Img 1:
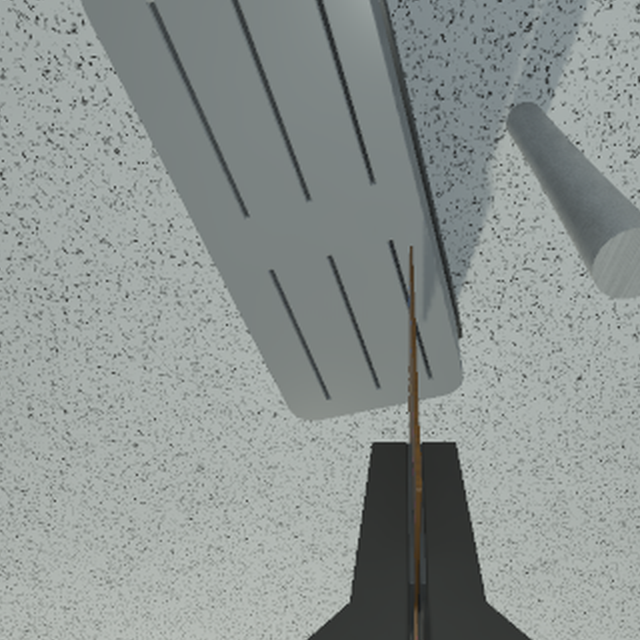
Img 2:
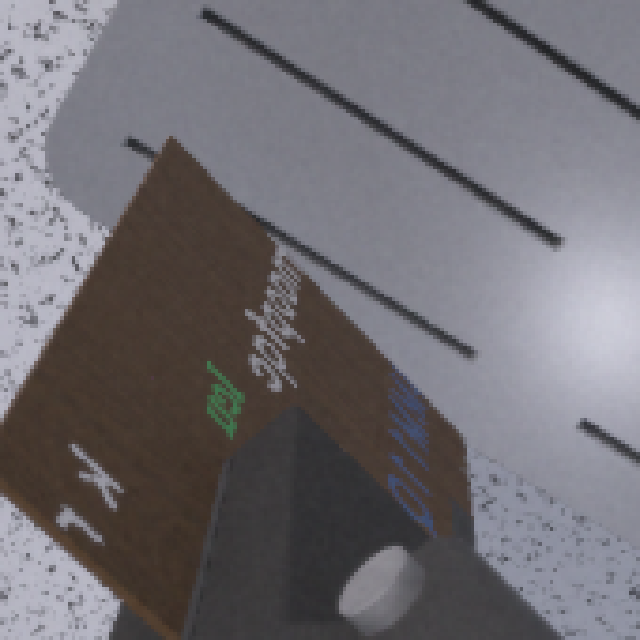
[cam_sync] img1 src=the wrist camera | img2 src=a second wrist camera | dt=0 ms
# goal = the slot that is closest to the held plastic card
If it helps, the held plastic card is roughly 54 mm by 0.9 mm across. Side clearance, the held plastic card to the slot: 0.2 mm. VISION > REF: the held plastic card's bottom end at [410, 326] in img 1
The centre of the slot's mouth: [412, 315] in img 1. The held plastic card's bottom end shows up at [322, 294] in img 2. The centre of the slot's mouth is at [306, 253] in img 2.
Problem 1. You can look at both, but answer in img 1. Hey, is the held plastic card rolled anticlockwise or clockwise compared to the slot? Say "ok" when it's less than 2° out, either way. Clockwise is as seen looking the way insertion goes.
clockwise
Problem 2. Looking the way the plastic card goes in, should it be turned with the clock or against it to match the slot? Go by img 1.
Against it
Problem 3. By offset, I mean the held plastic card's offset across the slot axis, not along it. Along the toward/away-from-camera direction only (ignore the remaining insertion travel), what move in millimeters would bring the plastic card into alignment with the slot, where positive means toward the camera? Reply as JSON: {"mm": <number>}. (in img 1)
{"mm": -3.0}
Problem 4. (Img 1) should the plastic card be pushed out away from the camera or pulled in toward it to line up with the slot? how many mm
pushed out away from the camera, 3.0 mm
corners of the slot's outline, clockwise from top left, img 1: [389, 244], [393, 243], [432, 375], [428, 376]
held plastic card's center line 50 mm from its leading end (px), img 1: [412, 444]
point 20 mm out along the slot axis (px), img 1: [413, 351]
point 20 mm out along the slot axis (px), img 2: [296, 307]
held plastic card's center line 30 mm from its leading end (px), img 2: [309, 393]
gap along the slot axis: 11.3 mm
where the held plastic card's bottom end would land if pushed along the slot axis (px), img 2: [326, 265]
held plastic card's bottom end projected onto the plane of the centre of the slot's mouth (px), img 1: [409, 307]
